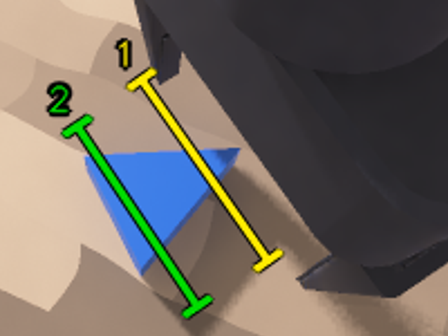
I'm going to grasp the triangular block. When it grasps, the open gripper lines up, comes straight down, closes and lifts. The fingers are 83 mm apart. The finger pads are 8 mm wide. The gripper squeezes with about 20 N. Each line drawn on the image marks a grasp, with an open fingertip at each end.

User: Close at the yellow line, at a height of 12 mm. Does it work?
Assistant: Yes
